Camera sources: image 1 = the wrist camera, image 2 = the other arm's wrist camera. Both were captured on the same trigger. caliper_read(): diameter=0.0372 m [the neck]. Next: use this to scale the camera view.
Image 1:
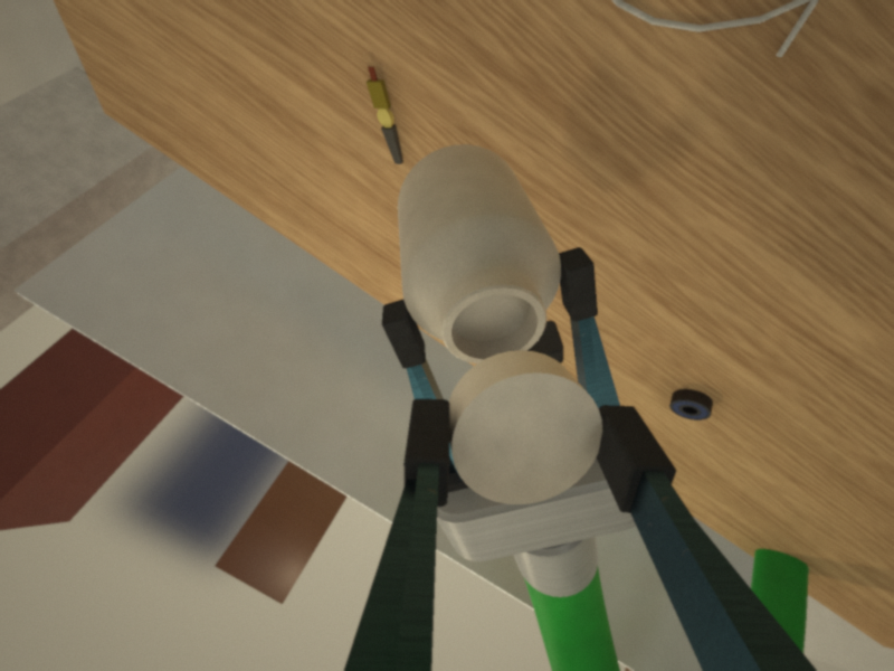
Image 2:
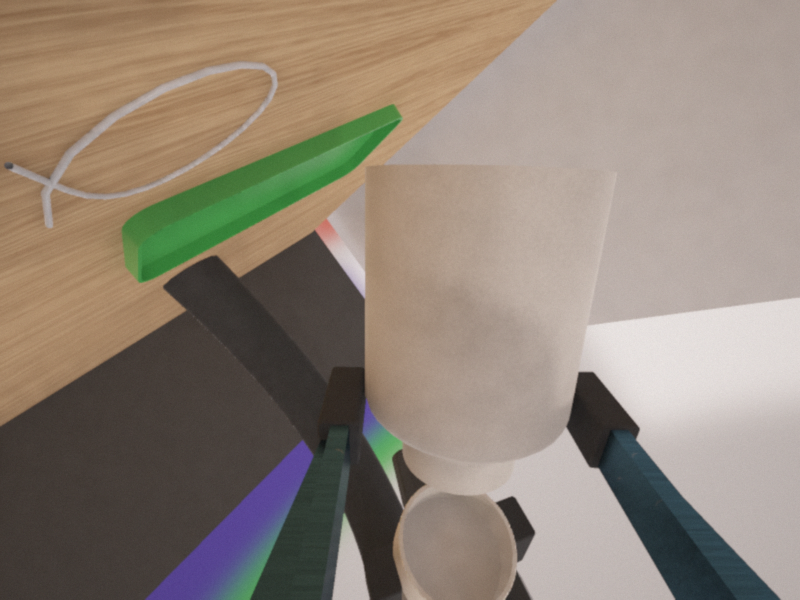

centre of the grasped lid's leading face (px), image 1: [513, 413]
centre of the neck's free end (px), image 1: [494, 329]
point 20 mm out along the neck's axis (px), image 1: [507, 372]
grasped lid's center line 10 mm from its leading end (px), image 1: [522, 431]
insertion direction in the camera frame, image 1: [-0.11, -0.69, 0.72]
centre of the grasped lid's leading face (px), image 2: [457, 539]
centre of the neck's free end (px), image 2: [457, 453]
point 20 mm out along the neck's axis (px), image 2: [452, 499]
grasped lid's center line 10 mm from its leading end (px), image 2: [451, 549]
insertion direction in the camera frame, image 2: [0.03, -0.95, -0.30]
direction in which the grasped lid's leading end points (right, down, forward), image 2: [0.13, -0.75, -0.64]
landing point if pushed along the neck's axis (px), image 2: [465, 467]
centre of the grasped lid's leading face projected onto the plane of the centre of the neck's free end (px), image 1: [494, 343]

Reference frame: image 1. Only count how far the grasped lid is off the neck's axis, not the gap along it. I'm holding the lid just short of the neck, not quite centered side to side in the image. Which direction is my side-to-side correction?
Rightward.

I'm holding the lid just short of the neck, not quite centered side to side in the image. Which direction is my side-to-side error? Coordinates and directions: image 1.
Leftward.

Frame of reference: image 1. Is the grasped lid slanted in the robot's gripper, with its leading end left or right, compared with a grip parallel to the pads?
left

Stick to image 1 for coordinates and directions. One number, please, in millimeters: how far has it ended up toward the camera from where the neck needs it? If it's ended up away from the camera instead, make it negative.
-6.7 mm

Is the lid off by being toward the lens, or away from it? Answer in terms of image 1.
Away from the lens, 6.7 mm.

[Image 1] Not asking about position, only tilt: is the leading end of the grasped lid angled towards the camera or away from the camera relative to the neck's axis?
away

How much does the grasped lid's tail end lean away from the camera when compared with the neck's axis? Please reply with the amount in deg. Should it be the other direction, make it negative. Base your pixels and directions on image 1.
-23

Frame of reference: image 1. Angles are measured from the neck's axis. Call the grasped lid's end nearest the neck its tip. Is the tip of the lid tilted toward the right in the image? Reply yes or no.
no

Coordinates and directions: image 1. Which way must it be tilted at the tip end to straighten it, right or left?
right
